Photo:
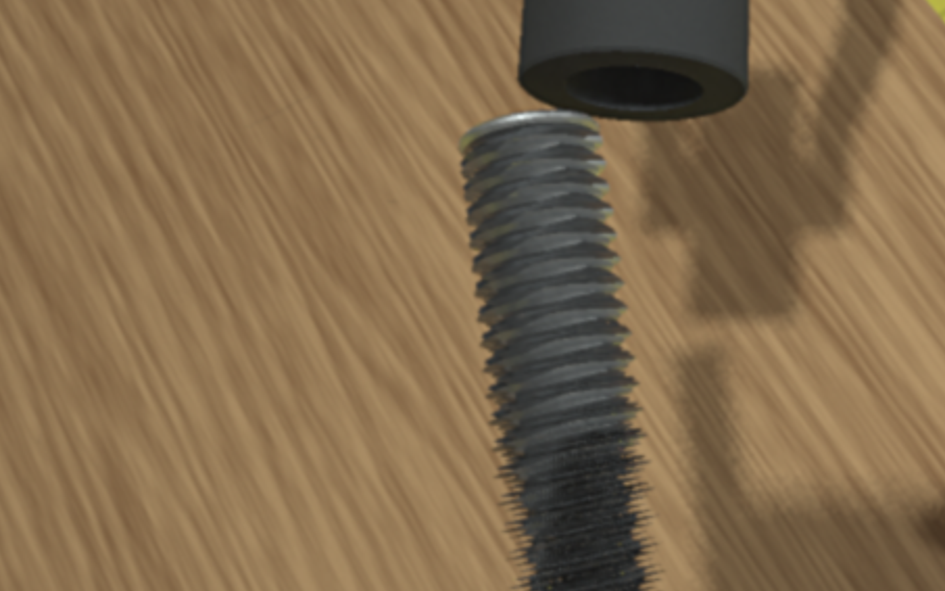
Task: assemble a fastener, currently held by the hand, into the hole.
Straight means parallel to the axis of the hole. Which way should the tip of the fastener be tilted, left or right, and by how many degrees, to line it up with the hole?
Right, 11 degrees
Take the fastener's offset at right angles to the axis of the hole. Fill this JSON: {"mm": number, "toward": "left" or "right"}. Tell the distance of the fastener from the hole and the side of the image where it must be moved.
{"mm": 11, "toward": "right"}
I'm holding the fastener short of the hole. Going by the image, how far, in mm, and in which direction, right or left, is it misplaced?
11 mm, left
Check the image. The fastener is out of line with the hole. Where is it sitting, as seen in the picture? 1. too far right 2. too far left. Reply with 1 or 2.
2
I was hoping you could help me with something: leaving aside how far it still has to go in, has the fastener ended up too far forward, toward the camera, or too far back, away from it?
forward
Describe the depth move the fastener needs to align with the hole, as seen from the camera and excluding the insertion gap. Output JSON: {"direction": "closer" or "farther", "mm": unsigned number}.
{"direction": "farther", "mm": 3}
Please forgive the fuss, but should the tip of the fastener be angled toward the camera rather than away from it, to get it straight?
Yes
